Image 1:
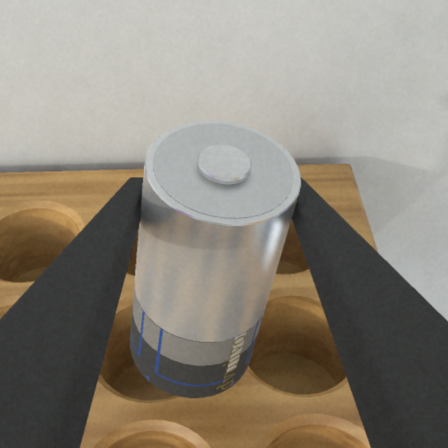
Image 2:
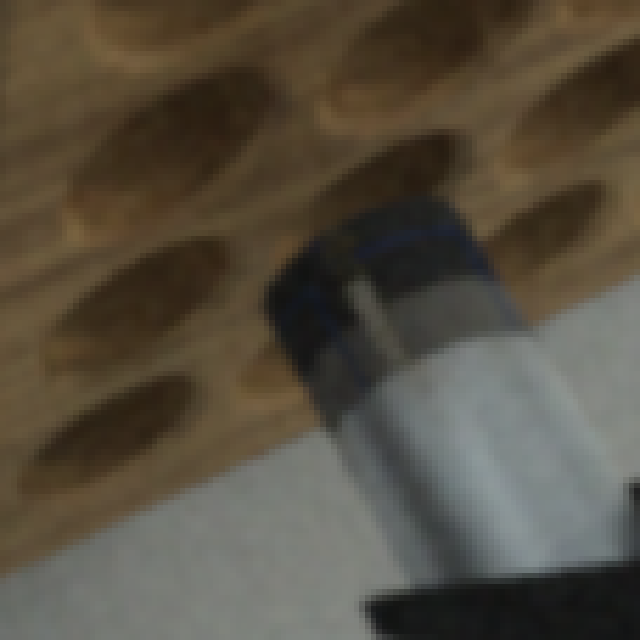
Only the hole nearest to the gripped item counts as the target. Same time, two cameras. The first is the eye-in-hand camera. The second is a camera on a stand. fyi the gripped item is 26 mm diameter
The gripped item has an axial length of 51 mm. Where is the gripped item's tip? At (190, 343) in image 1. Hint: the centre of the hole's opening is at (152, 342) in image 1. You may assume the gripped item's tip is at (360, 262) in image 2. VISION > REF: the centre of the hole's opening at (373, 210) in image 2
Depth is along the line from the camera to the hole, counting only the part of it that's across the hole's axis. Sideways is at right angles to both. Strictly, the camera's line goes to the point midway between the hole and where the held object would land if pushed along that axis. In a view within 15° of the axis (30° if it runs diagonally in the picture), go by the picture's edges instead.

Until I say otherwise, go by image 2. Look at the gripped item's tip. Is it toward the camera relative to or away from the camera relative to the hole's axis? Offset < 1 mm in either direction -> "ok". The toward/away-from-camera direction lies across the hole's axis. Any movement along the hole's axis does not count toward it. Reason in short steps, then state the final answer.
Image 2: tip at (360, 262), hole at (373, 210)
Image 1: tip at (190, 343), hole at (152, 342)
Let g be the gap along the axis, d the offset away from image 2's camera, and s the offset to the right in image 2
s ≈ -4.9 mm
In image 2 it looks 4.1 mm out along the axis: 0.93 g + 0.37 d = 4.1
In image 1 it looks -0.9 mm out along the axis: 0.57 g + 0.76 d - 0.31 s = -0.9
Solving: g = 8.1 mm, d = -9.2 mm
Answer: toward
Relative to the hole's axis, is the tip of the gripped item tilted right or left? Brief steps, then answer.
Tip at (360, 262)
30 mm back along its center line: (481, 476)
If it were straight, that would be at (509, 465)
The difference has a component of 28.9 px left
At about 8.98 px/mm, that's 28.9 / 8.98 = 3.2 mm
Its tail end leans asin(3.2 / 30) = 6° that way, so its tip points right
Answer: right
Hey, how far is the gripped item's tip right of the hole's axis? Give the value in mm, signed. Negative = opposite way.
-4.9
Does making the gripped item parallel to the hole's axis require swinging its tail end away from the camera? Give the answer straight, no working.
yes
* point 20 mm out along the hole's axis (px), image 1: (147, 286)
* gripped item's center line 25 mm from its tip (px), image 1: (205, 266)
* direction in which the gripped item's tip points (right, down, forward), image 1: [-0.12, 0.76, 0.64]
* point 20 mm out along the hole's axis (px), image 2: (468, 336)
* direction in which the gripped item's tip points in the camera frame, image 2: [-0.34, -0.77, 0.54]
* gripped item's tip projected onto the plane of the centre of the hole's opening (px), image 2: (322, 210)
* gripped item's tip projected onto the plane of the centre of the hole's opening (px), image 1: (191, 364)
